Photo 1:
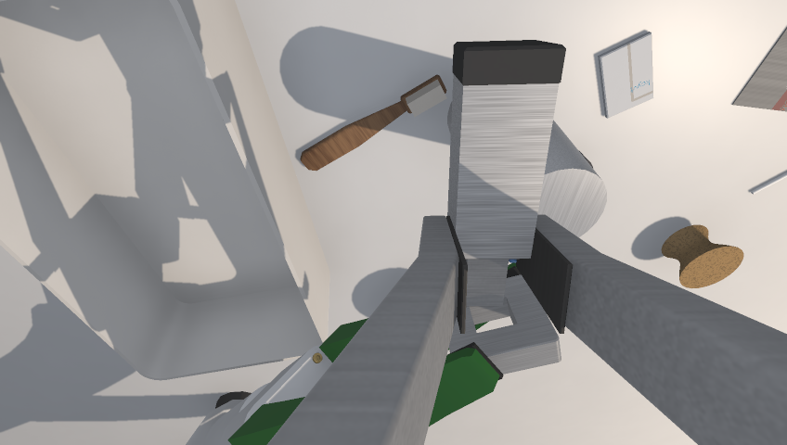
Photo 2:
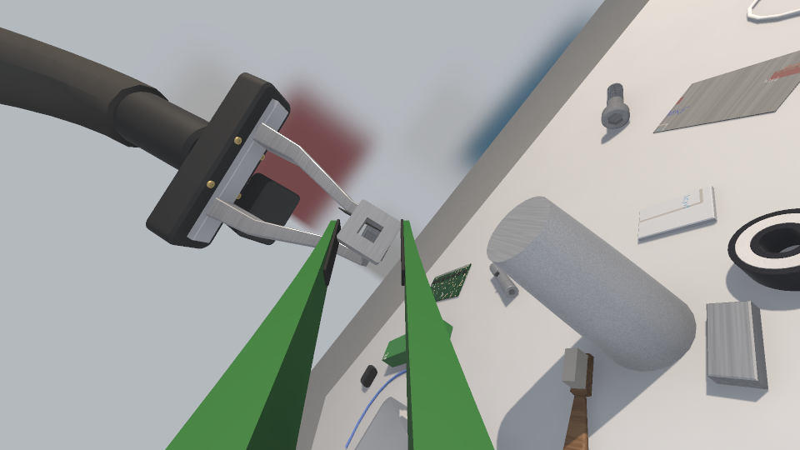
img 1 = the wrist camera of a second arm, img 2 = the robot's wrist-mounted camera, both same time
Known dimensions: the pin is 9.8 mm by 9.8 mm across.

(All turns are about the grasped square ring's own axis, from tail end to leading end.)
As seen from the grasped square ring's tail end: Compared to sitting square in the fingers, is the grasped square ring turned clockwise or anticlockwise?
Clockwise

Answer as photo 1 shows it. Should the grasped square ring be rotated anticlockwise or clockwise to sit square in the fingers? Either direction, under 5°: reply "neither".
Clockwise
